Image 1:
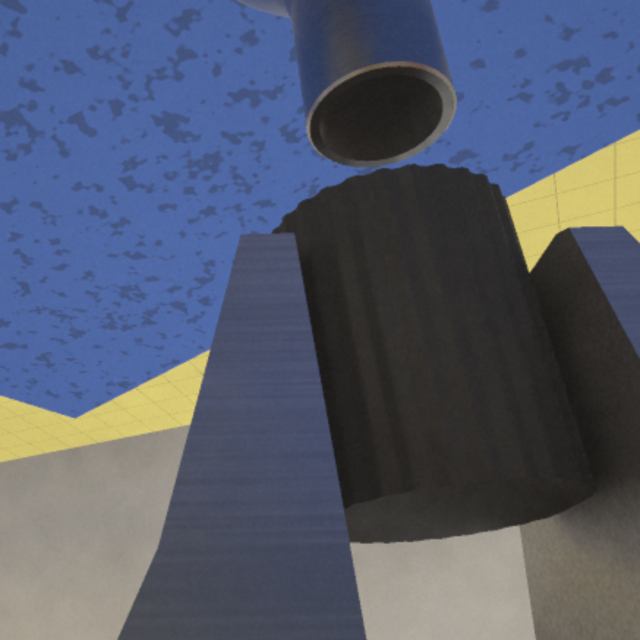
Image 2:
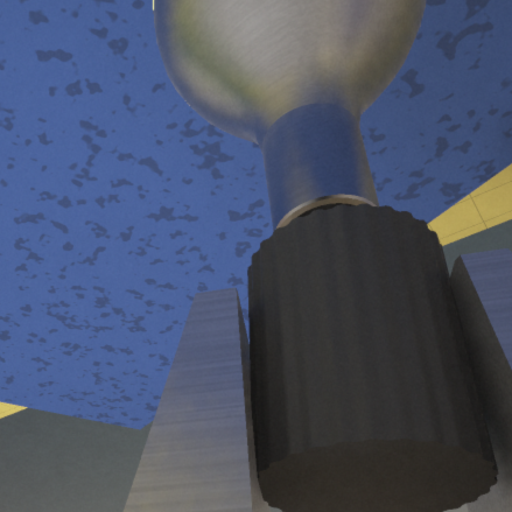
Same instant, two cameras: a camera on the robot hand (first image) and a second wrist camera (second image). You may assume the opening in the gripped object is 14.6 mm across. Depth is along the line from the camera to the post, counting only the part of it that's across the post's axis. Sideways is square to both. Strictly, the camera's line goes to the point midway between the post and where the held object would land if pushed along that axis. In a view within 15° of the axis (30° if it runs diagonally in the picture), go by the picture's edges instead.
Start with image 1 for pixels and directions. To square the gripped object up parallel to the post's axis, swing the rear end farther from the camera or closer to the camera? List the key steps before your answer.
If it were straight, the gripped object would be seen about 56° from end-on
It's seen about 60° from end-on
Its rear end leans 60 - 56 = 4° farther from the camera, so its leading end points closer to the camera
=> closer

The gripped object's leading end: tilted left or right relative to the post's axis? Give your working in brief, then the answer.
Leading end at [383, 236]
20 mm back along its center line: [435, 461]
If it were straight, that would be at [424, 456]
The difference has a component of 9.5 px right
At about 14.04 px/mm, that's 9.5 / 14.04 = 0.7 mm
Its rear end leans asin(0.7 / 20) = 2° that way, so its leading end points left
=> left

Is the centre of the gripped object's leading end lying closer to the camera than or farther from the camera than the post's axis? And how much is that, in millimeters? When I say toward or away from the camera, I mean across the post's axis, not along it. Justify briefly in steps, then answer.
Image 1: leading end at [383, 236], post at [380, 120]
Image 2: leading end at [341, 271], post at [327, 232]
Let g be the gap along the axis, d the offset away from image 1's camera, and s the offset to the right in image 1
s ≈ -1.6 mm
In image 1 it looks 9.6 mm out along the axis: 0.74 g + 0.67 d + 0.01 s = 9.6
In image 2 it looks 4.4 mm out along the axis: 0.79 g - 0.6 d + 0.13 s = 4.4
Solving: g = 9.1 mm, d = 4.3 mm
=> farther, 4.3 mm

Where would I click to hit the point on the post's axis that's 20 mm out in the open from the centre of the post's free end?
[420, 319]

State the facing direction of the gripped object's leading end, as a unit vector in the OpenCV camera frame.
[-0.07, -0.89, 0.44]

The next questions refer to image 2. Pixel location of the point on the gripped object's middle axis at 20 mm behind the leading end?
[364, 443]

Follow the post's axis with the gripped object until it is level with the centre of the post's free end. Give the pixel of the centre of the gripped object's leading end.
[328, 207]

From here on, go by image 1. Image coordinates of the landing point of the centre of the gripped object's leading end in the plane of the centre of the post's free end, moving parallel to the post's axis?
[368, 156]
